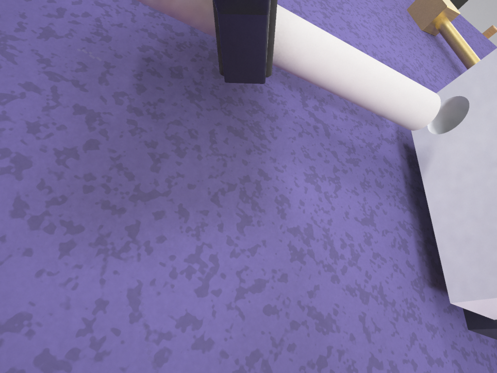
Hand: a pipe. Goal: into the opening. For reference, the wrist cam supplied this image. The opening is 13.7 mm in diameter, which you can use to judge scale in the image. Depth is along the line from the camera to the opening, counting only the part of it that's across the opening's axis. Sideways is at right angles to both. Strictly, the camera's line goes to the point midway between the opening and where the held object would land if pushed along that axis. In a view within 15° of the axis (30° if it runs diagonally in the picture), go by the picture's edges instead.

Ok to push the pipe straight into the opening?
No. Tilt the pipe's rear end 3.0 deg up in the image and 6.1 deg farther from the camera, pivoting on its tip. Shift the pipe 3.1 mm up in the image and 1.6 mm closer to the camera. Then guide it straight in.
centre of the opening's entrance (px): (447, 115)
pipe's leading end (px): (420, 111)
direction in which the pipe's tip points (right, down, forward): [0.91, 0.27, 0.33]
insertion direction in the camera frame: [0.89, 0.37, 0.27]
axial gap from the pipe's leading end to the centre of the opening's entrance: 7.7 mm
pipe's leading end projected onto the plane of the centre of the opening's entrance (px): (436, 121)
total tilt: 6.8 deg
